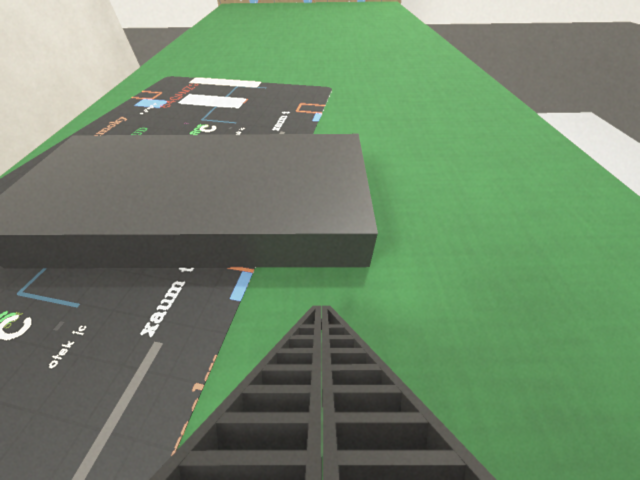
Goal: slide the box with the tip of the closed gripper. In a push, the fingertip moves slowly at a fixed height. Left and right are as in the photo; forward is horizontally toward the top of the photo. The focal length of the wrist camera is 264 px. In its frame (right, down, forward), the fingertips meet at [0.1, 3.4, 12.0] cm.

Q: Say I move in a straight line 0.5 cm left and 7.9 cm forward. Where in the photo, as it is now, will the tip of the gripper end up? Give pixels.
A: [314, 201]

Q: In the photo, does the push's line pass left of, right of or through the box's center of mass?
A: Right of it

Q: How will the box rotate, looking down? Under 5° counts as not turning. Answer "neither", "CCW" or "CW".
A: CCW
